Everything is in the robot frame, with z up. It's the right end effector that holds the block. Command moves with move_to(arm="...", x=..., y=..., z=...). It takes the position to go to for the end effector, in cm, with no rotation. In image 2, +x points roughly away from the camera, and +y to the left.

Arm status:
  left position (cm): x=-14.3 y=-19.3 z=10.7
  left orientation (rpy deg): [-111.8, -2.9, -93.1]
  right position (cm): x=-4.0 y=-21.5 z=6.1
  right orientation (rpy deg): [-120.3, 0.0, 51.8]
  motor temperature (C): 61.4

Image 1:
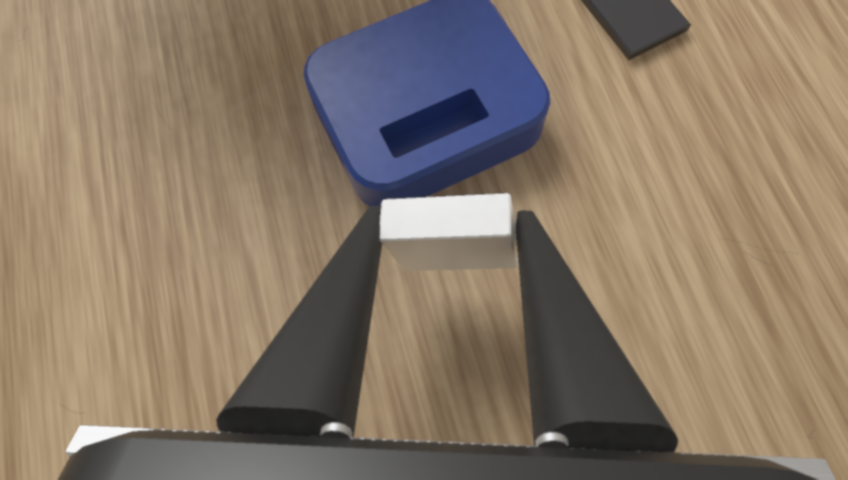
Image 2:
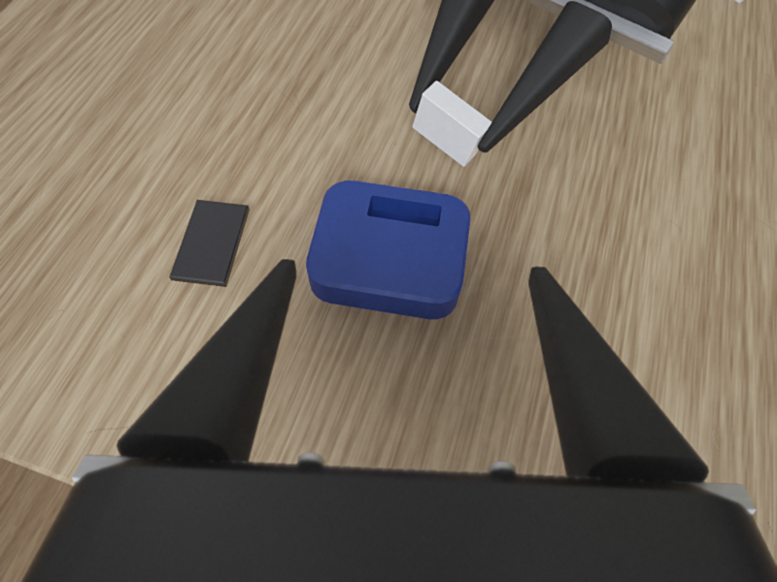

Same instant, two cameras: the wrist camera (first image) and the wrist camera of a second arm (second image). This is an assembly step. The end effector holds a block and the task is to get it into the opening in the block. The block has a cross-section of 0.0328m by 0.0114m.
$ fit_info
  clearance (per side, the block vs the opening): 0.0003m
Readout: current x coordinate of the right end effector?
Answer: -4.0 cm

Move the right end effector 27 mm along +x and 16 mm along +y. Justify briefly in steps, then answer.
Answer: Now at x=-4.0 y=-21.5 z=6.1
Move by x=2.7 y=1.6 z=0.0
x: -4.0 + 2.7 = -1.3
y: -21.5 + 1.6 = -19.9
z: 6.1 + 0.0 = 6.1
Answer: move_to(arm="right", x=-1.3, y=-19.9, z=6.1)
